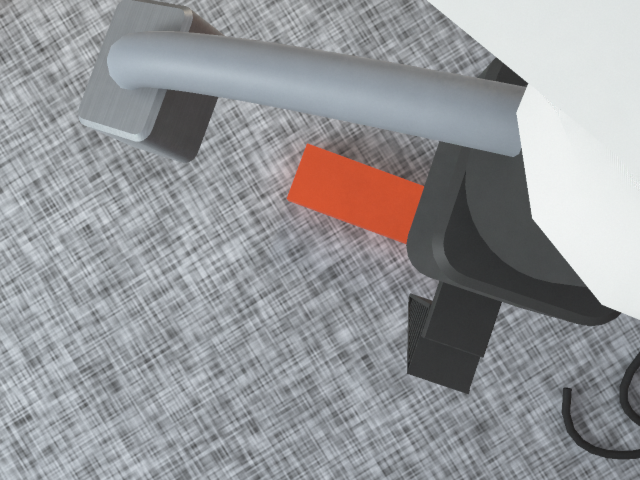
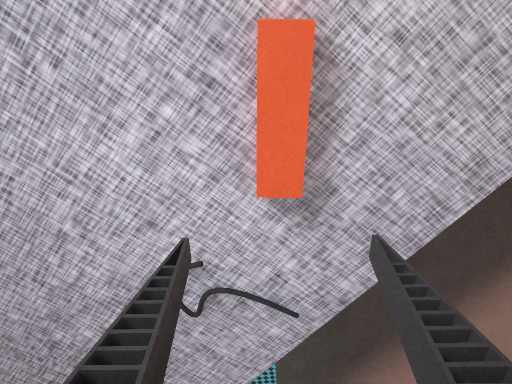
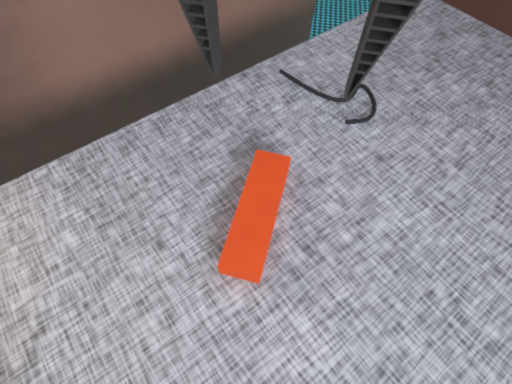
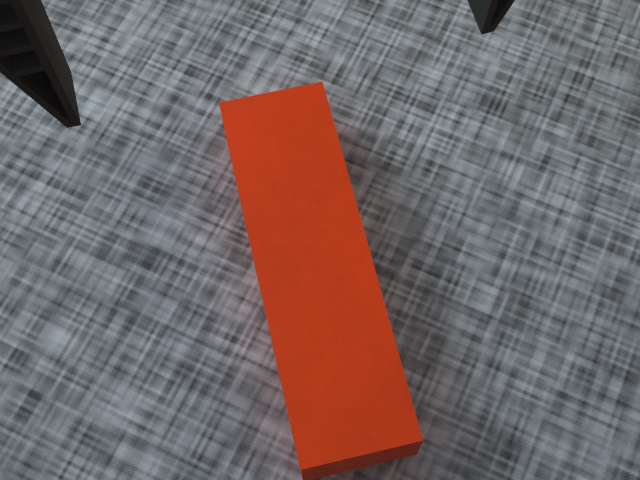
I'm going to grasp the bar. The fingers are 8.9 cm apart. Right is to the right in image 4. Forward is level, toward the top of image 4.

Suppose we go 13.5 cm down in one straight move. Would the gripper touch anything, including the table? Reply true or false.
false
